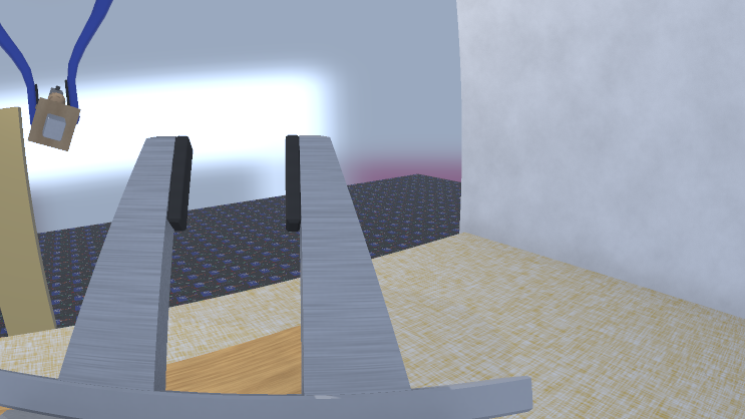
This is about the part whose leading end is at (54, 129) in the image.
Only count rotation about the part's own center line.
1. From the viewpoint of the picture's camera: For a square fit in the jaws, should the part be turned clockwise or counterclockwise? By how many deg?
Counterclockwise, 24°
